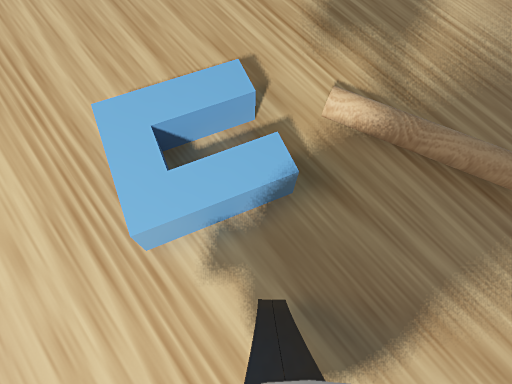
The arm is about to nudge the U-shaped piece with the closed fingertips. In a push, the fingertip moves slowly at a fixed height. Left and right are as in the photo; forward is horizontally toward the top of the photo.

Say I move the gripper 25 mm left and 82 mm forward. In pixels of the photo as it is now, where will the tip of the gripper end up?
(221, 141)

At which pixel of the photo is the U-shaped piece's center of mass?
(187, 152)

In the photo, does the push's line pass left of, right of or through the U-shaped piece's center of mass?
Right of it

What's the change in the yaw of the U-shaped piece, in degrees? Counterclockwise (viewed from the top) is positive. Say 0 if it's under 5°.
21
